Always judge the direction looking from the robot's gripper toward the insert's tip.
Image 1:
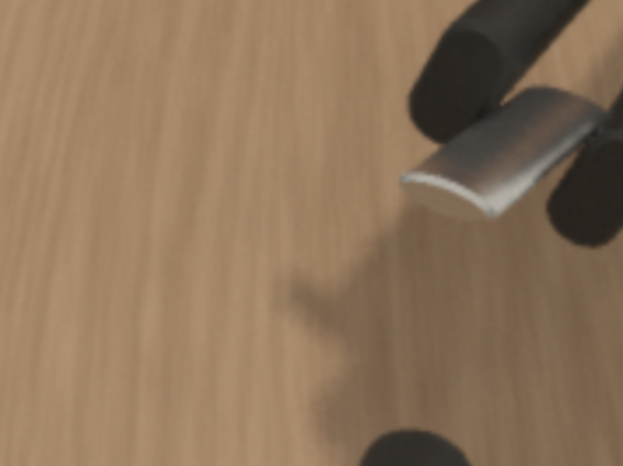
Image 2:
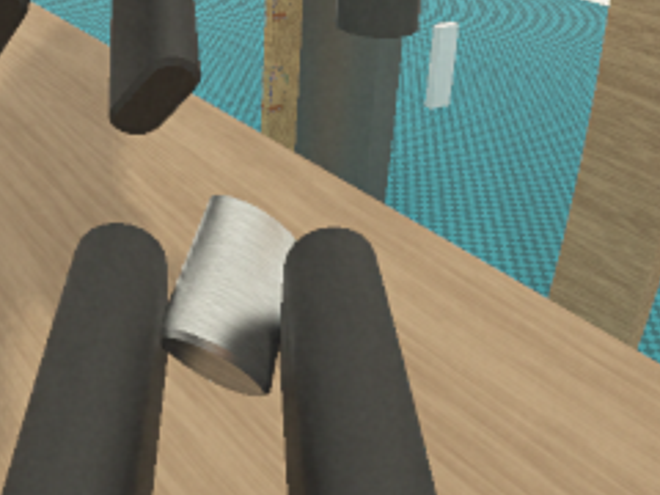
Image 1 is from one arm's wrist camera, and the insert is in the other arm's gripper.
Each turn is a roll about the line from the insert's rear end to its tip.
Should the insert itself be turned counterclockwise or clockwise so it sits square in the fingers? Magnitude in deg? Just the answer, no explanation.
30° counterclockwise
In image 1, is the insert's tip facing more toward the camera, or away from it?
Toward
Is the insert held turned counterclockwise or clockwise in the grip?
Clockwise
